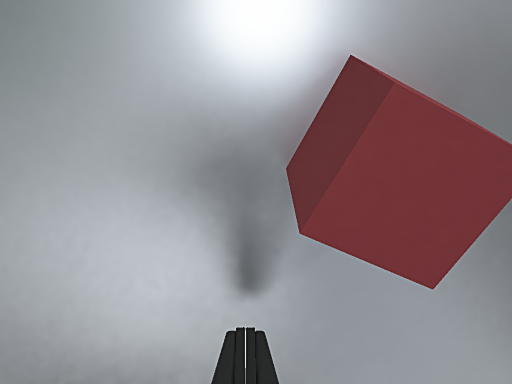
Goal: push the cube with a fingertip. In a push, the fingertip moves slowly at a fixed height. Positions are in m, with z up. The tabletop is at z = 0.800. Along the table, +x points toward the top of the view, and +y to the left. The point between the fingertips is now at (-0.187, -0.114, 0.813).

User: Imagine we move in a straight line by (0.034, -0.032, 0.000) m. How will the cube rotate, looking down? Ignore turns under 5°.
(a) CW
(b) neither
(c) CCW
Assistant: c
